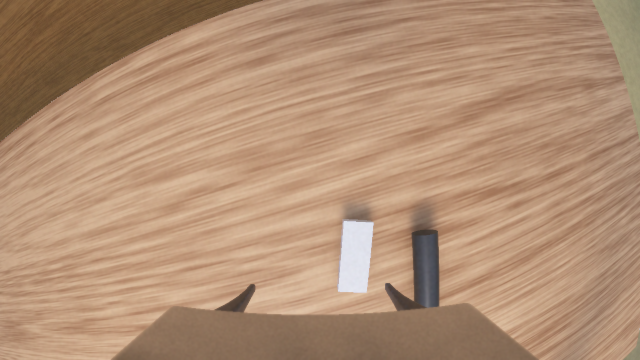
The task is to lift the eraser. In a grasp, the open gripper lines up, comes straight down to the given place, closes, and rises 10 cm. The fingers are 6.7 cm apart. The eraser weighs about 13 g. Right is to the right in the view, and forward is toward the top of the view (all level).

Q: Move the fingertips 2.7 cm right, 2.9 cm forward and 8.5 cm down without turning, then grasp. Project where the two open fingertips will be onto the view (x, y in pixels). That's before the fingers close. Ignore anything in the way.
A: (310, 214) and (395, 212)

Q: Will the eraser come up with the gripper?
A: No.
